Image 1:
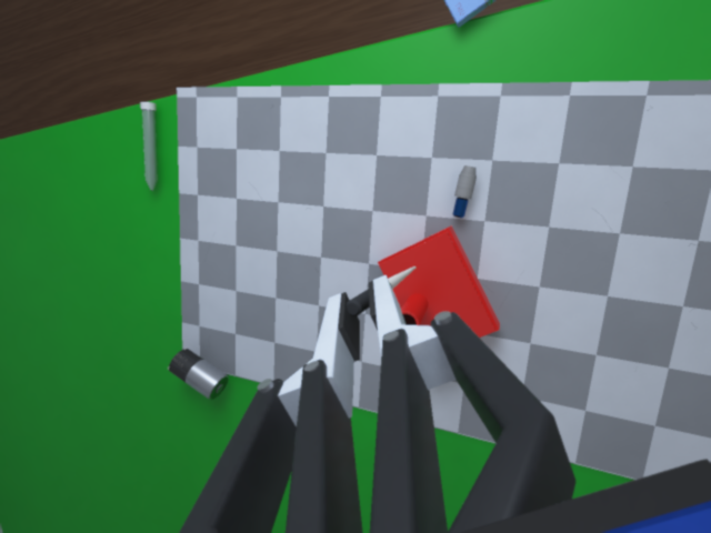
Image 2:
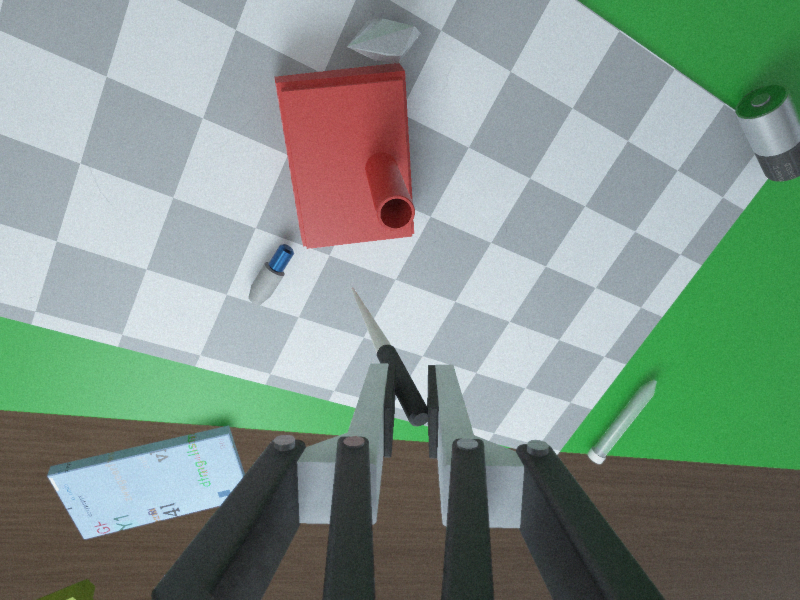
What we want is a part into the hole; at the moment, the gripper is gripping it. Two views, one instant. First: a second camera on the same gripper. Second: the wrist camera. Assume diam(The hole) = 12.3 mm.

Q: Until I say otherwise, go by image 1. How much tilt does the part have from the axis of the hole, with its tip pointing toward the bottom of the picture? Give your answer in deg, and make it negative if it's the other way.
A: -4
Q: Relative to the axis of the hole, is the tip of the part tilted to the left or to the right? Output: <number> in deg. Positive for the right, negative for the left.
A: 10
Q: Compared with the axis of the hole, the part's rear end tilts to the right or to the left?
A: Left
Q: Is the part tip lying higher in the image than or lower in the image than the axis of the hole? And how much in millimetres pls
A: Higher, 33.9 mm
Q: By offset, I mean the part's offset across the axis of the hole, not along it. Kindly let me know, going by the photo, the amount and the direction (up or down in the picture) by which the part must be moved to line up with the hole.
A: Down, 33.9 mm
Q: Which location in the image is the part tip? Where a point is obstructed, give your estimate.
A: [414, 267]
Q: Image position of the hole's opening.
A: [405, 324]
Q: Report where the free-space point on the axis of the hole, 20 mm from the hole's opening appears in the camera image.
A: [400, 333]
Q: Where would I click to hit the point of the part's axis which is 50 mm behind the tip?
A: [381, 289]
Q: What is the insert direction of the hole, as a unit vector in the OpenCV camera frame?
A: [0.26, -0.13, 0.96]
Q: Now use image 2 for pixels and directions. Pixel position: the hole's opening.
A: [396, 213]
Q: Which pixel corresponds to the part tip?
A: [352, 288]
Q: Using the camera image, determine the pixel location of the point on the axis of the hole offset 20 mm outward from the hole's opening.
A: [403, 235]
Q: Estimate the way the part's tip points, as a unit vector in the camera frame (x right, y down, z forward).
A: [-0.31, -0.49, 0.82]
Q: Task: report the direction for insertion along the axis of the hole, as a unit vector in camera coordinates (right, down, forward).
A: [-0.13, -0.51, 0.85]
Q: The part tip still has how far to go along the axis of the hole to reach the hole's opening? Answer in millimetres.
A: 5.3 mm
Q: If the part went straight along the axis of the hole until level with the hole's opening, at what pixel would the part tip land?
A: [351, 282]
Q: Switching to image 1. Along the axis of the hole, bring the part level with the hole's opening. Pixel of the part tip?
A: [416, 266]
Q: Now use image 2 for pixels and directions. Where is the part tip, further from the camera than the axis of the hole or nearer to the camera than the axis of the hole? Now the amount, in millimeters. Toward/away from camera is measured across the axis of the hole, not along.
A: Further, 25.6 mm
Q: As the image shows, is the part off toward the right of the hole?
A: No
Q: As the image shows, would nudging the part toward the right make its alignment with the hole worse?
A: No
